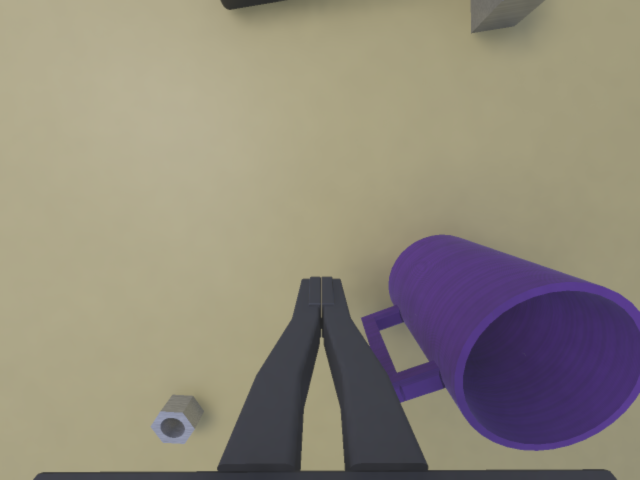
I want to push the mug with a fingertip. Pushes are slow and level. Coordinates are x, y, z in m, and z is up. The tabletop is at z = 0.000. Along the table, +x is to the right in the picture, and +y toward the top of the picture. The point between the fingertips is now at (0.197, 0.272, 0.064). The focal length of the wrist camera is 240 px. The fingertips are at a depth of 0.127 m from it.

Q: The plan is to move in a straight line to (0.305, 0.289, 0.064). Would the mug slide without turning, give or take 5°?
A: No.

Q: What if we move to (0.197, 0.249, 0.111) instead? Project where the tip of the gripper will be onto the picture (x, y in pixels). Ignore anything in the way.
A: (321, 408)

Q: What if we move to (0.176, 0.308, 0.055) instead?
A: (282, 222)

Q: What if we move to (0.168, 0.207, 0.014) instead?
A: (283, 342)

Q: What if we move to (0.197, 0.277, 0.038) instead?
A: (321, 267)

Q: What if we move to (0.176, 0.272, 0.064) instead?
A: (282, 292)

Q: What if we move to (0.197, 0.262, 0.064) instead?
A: (321, 309)

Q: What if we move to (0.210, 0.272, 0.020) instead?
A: (340, 266)

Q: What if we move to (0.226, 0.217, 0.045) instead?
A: (366, 360)
